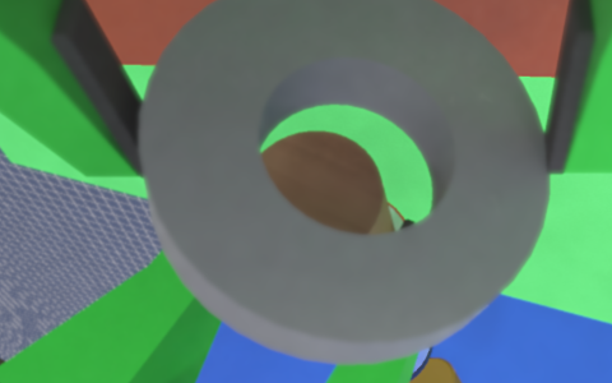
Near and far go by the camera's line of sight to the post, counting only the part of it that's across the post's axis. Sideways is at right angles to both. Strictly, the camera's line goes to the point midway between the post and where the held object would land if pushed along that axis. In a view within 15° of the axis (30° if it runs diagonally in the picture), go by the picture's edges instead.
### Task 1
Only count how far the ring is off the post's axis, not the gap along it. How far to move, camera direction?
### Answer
5.0 mm away from the camera.

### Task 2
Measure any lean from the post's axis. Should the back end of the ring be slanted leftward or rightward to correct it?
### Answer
It should be slanted leftward.

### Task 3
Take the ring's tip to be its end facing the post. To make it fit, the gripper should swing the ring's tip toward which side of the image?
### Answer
Right

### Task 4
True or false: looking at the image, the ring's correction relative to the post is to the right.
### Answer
False

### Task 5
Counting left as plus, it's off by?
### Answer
-4.9 mm
